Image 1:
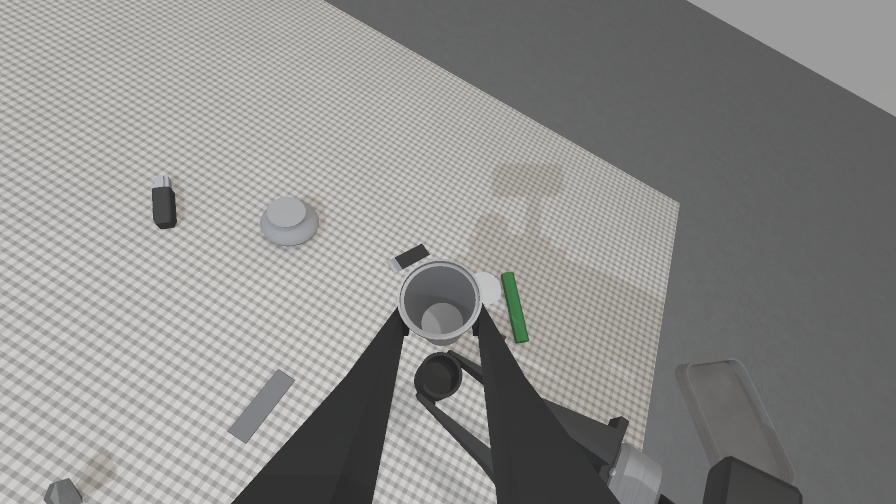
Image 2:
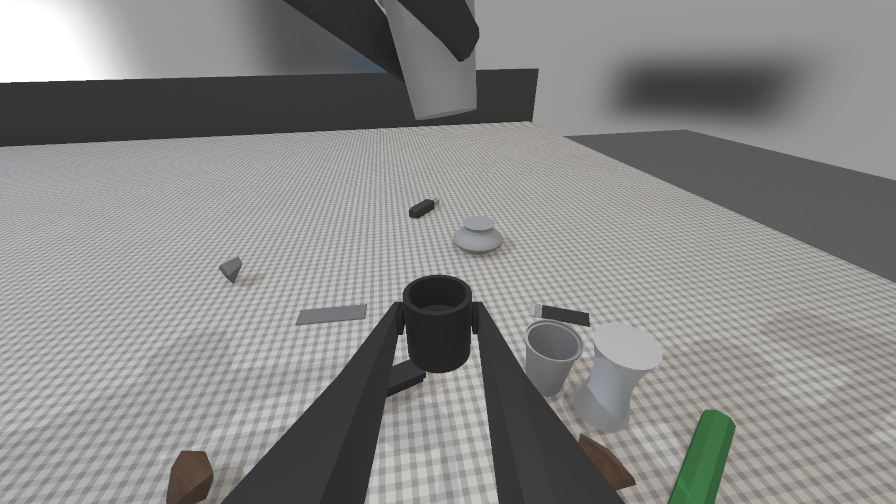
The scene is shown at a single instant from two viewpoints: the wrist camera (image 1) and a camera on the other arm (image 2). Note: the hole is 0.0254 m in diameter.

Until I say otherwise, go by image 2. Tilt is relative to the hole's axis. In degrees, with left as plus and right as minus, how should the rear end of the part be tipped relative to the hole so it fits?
-8°
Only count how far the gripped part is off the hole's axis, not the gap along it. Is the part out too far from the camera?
Yes
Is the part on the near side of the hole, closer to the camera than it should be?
No
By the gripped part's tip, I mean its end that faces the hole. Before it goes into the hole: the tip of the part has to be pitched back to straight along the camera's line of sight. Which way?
Away from the lens
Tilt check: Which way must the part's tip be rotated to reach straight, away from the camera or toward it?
The tip must be rotated 9° away from the camera.
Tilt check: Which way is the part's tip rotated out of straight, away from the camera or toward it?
The tip is rotated 9° toward the camera.
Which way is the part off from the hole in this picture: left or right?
right
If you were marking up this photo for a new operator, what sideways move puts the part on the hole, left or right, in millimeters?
Left, 5 mm
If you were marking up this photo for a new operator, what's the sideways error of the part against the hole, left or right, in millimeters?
Right, 5 mm
